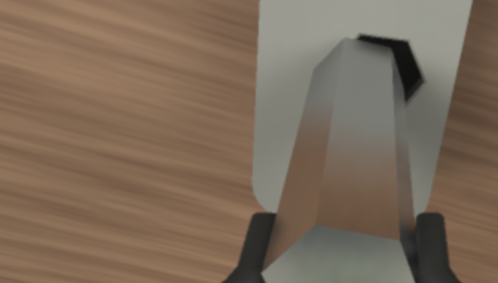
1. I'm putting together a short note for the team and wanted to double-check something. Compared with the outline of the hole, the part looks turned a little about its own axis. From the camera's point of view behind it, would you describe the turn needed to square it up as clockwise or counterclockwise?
Counterclockwise
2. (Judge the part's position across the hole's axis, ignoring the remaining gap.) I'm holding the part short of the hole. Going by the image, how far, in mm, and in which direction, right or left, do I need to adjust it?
7 mm, right
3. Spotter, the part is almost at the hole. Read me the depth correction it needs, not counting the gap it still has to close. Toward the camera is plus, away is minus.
+1 mm
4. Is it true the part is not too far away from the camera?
No
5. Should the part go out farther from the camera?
No
